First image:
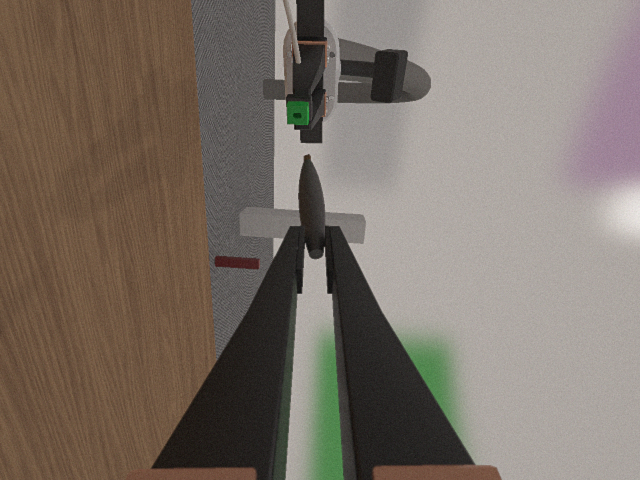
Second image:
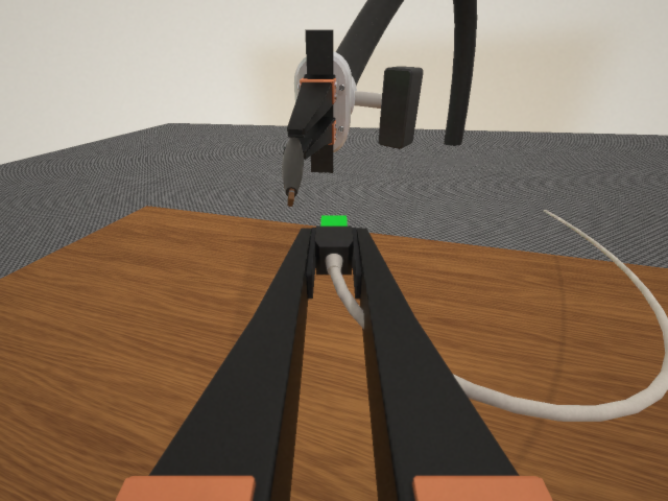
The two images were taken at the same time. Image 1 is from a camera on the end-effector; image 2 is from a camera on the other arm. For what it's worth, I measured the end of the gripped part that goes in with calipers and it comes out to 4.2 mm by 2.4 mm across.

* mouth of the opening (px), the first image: [297, 115]
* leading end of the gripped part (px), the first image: [307, 156]
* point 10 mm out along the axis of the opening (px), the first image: [295, 121]
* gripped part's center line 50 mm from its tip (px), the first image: [311, 208]
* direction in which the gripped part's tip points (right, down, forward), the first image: [-0.08, -0.67, 0.74]
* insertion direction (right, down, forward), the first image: [0.03, -0.61, 0.79]
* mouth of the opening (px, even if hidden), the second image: [333, 228]
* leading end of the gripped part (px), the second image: [290, 202]
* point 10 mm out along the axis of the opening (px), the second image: [333, 217]
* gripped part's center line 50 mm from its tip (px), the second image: [293, 157]
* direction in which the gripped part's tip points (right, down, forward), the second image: [0.08, 0.62, -0.78]
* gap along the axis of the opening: 12.3 mm
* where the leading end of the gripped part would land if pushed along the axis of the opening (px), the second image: [287, 215]
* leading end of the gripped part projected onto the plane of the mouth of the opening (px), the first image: [308, 148]
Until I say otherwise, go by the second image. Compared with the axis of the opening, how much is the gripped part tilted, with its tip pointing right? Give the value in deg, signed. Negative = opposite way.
5
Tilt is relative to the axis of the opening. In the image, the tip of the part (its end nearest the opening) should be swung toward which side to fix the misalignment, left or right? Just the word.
left
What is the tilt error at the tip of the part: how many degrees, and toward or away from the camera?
5° away from the camera
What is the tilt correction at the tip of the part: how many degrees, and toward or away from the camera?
5° toward the camera
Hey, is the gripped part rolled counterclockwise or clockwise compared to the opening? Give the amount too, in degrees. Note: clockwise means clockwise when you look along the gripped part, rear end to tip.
Can't tell exactly from this view: somewhere between 1° counterclockwise and 29° counterclockwise. I'd look again from closer, or from another side.
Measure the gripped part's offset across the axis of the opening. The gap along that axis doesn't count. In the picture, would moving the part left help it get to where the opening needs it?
No
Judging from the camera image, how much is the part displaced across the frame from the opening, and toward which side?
19.8 mm toward the left
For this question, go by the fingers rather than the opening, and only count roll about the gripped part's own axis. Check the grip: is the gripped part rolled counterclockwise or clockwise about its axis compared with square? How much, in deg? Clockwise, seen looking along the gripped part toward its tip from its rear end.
Can't tell exactly from this view: probably between 5° counterclockwise and 33° counterclockwise. I'd look again from closer, or from another side.
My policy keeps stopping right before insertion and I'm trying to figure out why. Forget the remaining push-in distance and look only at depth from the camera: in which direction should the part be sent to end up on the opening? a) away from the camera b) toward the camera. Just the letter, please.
a
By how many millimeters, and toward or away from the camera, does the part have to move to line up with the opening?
3.0 mm away from the camera.
